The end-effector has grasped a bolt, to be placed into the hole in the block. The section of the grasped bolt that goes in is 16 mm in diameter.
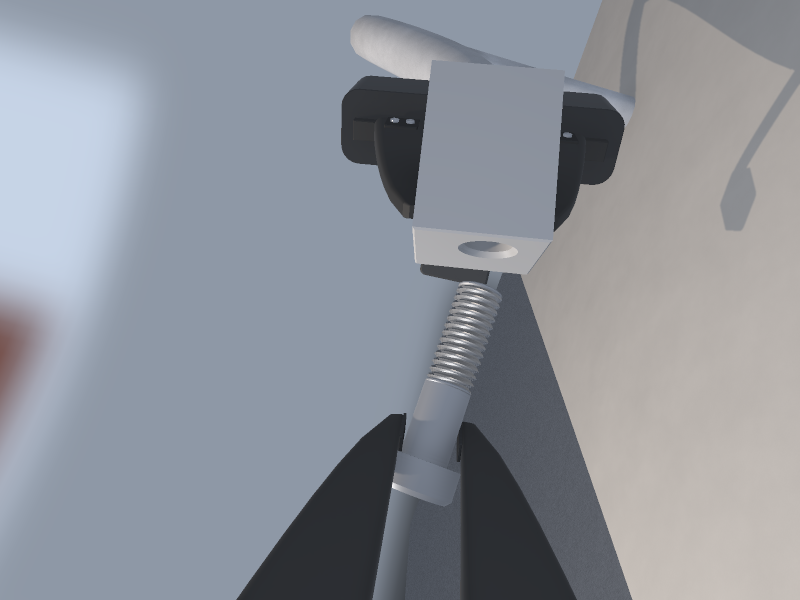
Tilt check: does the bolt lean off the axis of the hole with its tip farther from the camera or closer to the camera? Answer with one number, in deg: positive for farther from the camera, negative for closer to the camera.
5.4
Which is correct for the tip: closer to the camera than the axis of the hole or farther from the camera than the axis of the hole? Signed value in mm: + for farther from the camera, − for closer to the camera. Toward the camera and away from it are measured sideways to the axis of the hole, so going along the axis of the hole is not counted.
-7.8
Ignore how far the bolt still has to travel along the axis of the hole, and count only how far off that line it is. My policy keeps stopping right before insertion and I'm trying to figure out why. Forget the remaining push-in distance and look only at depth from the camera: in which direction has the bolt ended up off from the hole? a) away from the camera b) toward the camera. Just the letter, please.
b
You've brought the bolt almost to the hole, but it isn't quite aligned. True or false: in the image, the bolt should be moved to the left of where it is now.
False
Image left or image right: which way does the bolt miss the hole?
Image left
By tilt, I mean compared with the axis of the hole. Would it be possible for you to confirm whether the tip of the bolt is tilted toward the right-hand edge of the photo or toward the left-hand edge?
It is tilted toward the right-hand edge.
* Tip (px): x=480, y=289
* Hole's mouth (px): x=487, y=250
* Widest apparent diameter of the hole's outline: 49 px
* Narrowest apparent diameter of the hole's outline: 14 px
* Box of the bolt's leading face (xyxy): [460, 280, 501, 298]
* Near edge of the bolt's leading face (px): x=481, y=283
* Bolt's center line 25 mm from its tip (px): x=457, y=358
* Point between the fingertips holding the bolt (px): x=431, y=424
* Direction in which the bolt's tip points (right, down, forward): [0.34, -0.91, 0.24]
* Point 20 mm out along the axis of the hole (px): x=482, y=304
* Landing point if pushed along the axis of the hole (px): x=485, y=243
